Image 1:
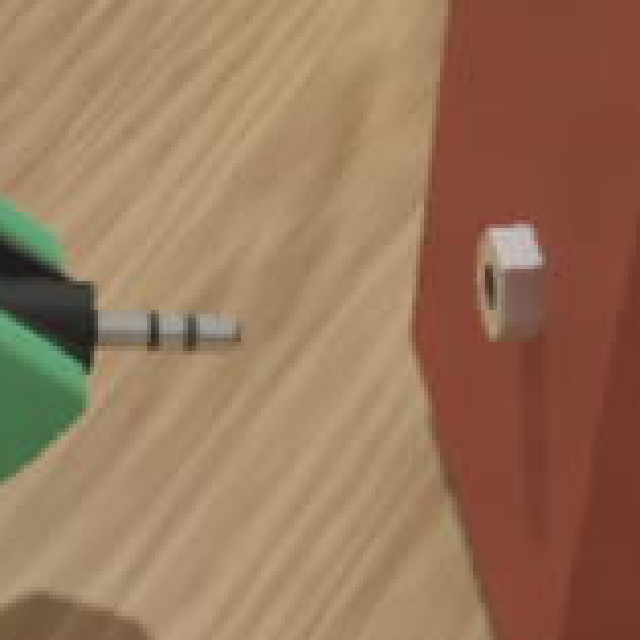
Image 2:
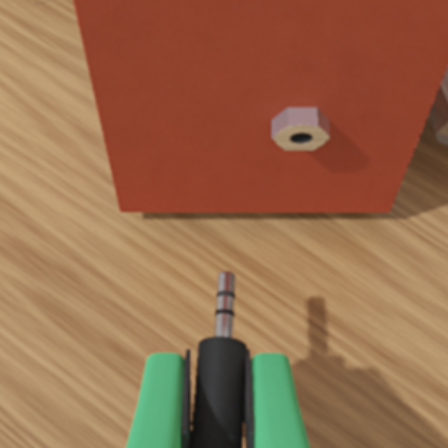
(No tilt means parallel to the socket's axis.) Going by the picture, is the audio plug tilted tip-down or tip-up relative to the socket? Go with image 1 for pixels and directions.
tip-down
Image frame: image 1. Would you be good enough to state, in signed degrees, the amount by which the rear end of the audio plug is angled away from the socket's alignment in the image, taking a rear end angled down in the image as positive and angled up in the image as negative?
-7.1°
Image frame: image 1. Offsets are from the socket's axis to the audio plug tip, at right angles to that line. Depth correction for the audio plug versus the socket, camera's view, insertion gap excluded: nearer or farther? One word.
nearer
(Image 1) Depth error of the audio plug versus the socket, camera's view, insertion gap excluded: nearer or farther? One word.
farther
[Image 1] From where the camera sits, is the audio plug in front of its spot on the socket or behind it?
behind
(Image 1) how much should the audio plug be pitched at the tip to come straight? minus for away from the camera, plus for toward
+1.7°
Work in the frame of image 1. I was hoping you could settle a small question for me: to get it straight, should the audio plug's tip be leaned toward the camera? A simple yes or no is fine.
Yes
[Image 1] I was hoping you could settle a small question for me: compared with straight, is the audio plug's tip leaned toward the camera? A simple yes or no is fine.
No
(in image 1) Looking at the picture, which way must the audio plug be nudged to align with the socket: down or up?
Up
